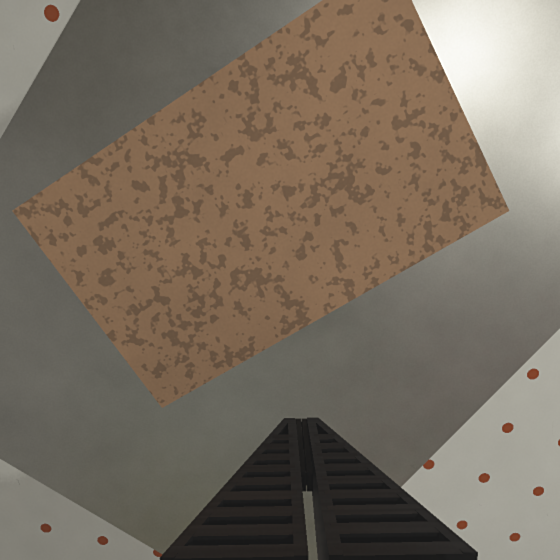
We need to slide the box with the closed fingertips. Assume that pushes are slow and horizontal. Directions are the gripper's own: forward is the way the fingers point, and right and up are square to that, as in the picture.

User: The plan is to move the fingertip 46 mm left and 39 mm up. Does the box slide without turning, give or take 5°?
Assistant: No.

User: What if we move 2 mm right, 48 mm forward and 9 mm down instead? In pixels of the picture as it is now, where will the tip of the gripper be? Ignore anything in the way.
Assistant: [299, 381]

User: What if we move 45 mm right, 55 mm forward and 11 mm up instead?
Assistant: [389, 335]

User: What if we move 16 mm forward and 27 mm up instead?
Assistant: [298, 336]

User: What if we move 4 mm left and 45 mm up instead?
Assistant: [288, 302]

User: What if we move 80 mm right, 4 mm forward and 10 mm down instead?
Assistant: [519, 439]

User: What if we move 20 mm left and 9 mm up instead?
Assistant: [244, 403]
